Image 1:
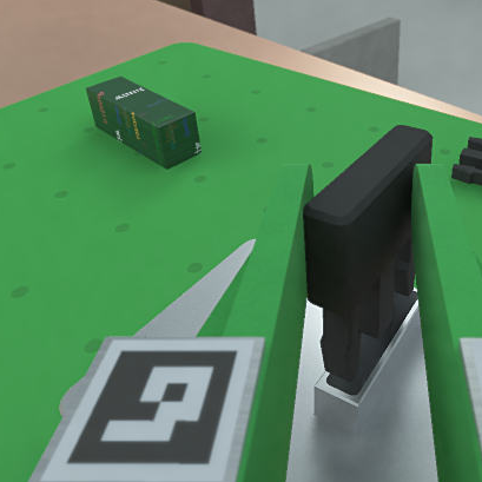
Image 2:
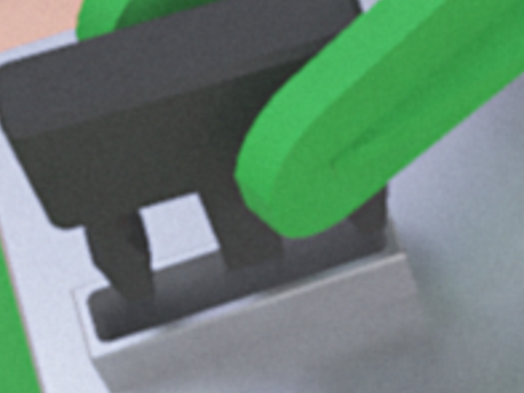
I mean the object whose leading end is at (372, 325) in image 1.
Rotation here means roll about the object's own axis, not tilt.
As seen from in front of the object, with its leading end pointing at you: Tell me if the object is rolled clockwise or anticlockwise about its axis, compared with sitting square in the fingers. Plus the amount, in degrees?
Anticlockwise, 28°
